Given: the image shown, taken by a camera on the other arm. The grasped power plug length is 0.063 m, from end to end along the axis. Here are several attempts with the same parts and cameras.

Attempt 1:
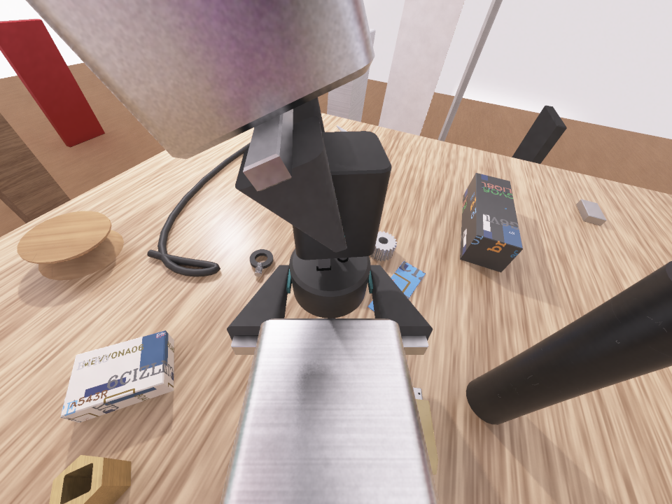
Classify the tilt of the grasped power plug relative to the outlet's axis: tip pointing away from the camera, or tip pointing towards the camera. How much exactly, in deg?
0°
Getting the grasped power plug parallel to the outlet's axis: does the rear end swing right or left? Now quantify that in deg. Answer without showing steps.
0°
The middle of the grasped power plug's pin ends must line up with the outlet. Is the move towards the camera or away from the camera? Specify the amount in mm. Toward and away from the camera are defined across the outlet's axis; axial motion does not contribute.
0.1 mm towards
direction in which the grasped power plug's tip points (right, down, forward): [-0.01, 0.67, 0.74]

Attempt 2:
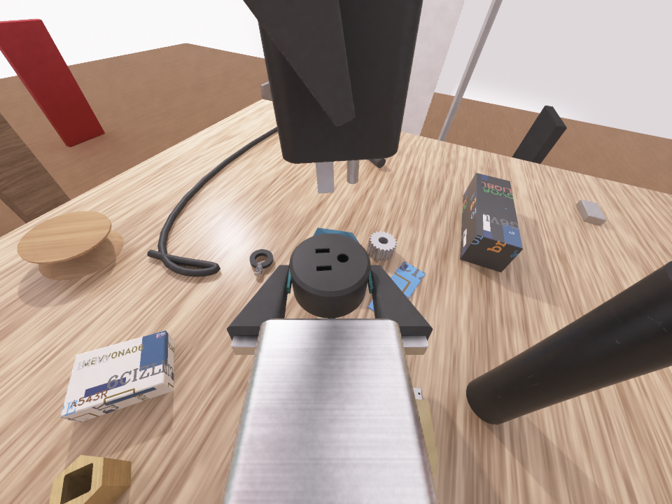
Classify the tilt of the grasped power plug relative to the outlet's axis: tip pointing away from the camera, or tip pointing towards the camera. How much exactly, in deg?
0°
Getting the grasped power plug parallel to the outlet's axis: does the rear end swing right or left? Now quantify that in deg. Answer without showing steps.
3° right
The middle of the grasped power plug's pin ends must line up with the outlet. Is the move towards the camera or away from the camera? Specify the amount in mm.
1.9 mm away
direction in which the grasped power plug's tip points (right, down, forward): [0.04, 0.67, 0.74]

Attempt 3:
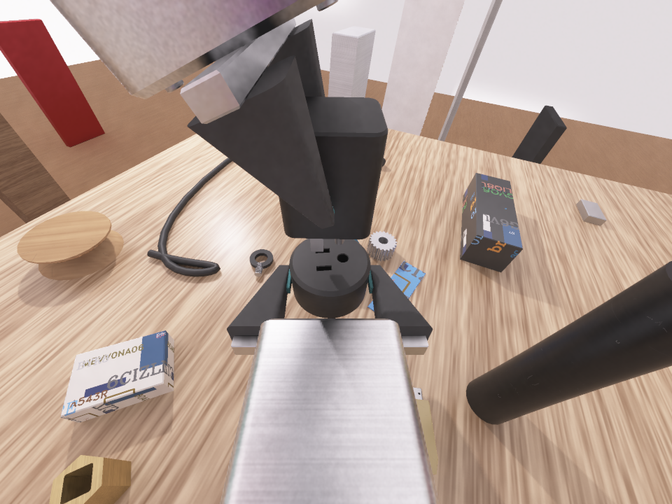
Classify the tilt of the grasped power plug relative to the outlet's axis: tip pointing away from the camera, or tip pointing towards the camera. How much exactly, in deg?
0°
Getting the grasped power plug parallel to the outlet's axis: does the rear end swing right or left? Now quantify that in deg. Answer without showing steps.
0°
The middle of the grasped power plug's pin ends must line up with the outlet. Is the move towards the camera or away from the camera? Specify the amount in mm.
0.2 mm away
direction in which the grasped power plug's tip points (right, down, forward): [-0.01, 0.67, 0.74]

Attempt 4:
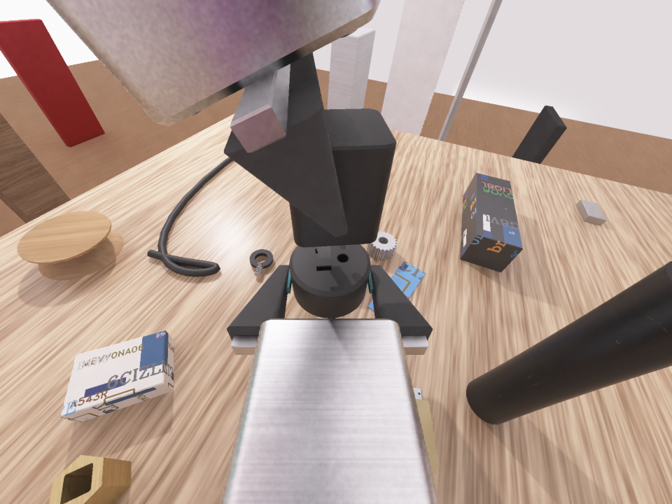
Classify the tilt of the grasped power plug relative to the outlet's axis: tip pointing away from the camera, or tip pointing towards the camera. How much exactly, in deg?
0°
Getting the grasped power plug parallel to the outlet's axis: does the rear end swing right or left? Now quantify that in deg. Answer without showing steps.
0°
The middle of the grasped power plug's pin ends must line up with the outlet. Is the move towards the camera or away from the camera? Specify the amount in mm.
0.0 mm
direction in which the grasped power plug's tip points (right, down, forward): [-0.01, 0.67, 0.74]

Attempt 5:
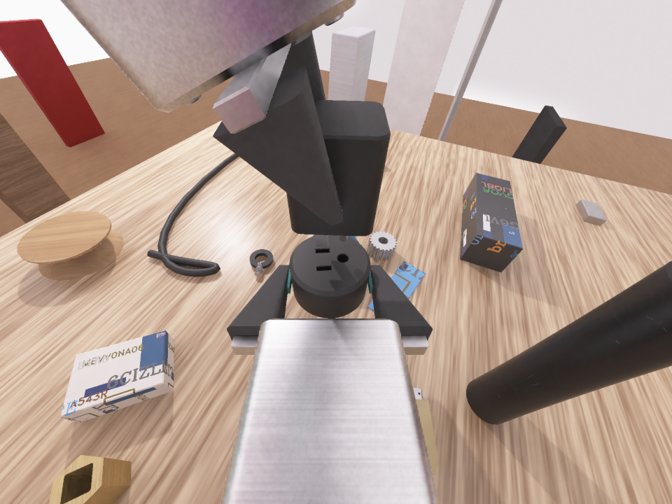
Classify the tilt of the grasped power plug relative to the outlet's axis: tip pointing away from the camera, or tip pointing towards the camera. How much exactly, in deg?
1° away
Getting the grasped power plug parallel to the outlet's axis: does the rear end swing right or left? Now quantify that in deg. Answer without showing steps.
0°
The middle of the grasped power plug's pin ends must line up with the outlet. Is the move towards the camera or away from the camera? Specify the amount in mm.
5.2 mm towards
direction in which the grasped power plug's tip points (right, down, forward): [-0.01, 0.66, 0.75]

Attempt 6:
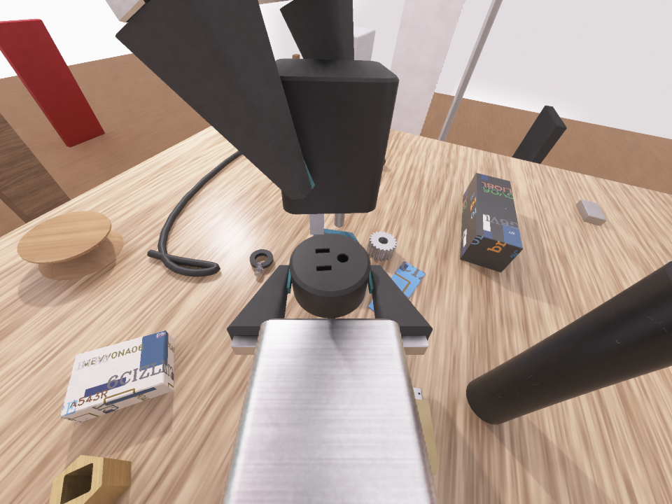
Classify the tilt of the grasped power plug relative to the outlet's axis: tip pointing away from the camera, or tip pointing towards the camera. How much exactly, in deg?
4° towards
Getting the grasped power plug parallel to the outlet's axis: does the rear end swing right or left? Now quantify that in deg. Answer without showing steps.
1° left
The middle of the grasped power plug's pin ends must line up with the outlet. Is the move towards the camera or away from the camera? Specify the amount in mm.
0.5 mm away
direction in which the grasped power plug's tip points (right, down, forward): [-0.03, 0.72, 0.69]

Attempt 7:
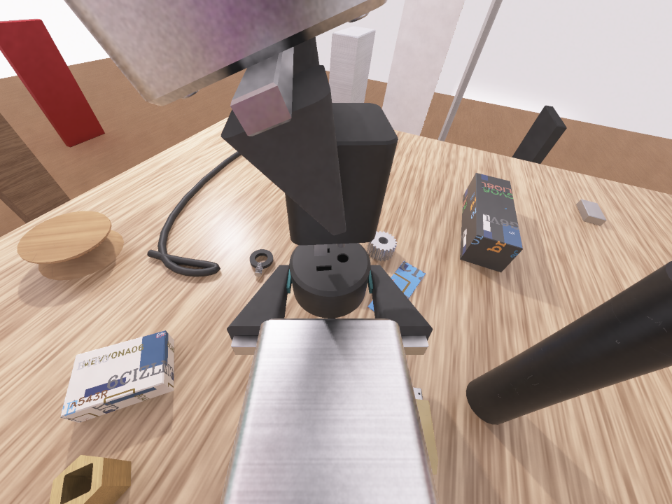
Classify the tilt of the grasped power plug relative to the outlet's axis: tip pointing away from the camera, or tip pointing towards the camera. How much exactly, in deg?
1° away
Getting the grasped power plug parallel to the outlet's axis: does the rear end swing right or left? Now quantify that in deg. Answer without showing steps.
1° left
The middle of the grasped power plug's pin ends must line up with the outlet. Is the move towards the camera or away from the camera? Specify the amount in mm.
1.2 mm away
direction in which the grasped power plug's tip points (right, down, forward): [-0.03, 0.66, 0.75]
